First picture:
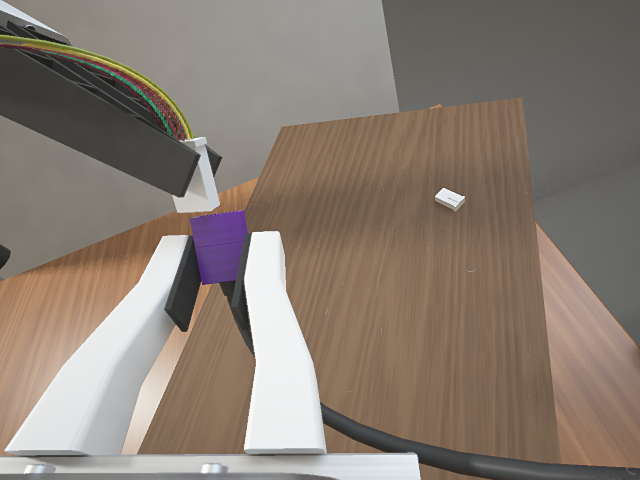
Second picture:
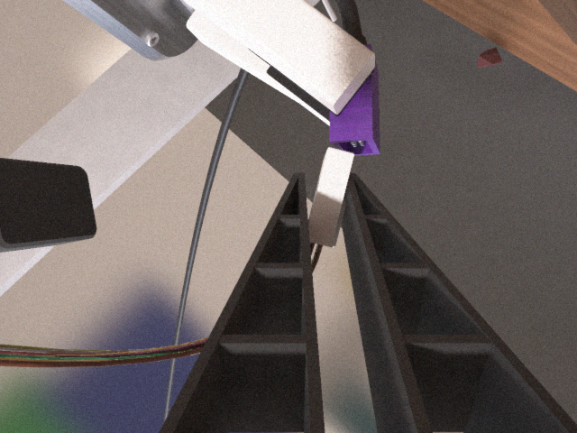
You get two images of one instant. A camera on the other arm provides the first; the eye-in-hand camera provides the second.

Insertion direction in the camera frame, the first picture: [0.13, 0.98, 0.15]
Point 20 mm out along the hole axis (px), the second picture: (357, 223)
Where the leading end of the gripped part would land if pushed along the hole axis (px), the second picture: (338, 144)
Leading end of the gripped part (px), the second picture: (338, 154)
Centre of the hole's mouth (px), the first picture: (218, 214)
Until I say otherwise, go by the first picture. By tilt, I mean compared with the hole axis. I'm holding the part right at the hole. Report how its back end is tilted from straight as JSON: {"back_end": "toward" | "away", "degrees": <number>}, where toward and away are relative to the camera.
{"back_end": "toward", "degrees": 14}
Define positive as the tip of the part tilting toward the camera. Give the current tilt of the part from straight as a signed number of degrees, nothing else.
-14
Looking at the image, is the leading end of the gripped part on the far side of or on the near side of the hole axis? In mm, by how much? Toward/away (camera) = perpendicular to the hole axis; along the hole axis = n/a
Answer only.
Near side, 2.3 mm
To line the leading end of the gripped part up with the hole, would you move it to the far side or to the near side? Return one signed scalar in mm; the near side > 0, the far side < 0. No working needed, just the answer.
-2.3
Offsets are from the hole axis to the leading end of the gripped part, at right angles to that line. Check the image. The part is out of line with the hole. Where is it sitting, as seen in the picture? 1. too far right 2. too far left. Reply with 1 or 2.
2
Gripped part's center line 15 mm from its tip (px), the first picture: (187, 166)
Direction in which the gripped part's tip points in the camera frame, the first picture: [0.13, 0.91, 0.40]
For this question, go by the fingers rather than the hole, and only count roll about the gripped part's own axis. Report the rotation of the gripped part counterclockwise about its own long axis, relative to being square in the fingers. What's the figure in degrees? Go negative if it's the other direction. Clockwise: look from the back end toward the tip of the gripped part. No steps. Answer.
0
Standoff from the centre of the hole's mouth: 2.6 mm
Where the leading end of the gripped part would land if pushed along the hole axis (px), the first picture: (200, 216)
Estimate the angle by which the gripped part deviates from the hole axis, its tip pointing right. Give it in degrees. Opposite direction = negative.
4
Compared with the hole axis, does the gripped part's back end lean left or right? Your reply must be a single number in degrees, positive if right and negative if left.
-4
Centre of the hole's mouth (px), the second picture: (356, 148)
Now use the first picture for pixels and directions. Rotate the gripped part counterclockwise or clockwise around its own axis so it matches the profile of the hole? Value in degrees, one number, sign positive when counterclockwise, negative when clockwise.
17
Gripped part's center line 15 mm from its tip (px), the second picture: (324, 211)
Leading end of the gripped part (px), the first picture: (199, 209)
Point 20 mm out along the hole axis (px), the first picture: (208, 157)
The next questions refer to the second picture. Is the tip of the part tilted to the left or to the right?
The tip is tilted to the right.
